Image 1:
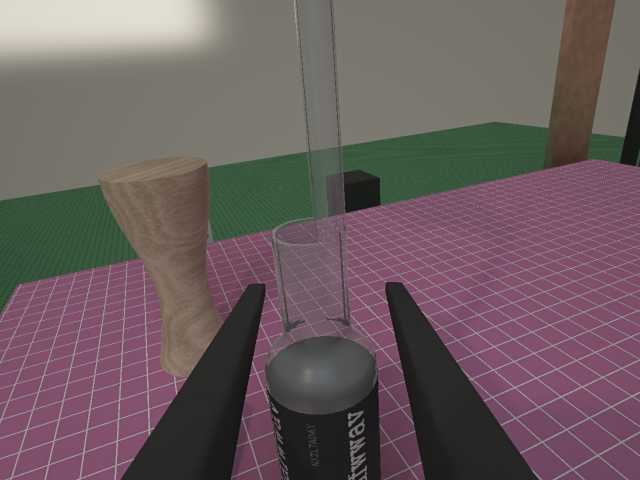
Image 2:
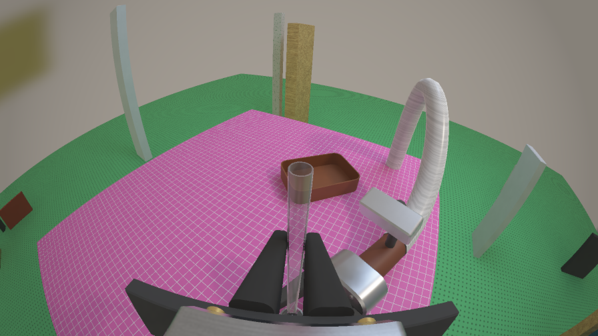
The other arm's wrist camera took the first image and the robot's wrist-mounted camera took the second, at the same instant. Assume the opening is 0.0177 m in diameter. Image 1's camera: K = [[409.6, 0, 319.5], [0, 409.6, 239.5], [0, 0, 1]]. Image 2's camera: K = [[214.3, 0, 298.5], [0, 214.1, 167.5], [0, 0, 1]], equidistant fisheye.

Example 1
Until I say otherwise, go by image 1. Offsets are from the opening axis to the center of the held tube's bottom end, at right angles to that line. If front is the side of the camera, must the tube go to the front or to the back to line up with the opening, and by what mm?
To the back, 4.6 mm.
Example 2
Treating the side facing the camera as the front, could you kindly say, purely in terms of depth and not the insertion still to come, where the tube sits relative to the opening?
In front of it
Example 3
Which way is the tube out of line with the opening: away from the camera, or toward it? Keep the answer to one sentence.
It is out of line toward the camera.
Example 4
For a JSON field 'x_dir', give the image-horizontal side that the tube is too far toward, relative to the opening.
right
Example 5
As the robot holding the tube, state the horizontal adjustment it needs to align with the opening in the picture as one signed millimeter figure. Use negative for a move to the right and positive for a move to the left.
+5.9 mm
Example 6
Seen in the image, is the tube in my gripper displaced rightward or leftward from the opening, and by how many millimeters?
Rightward, 5.9 mm
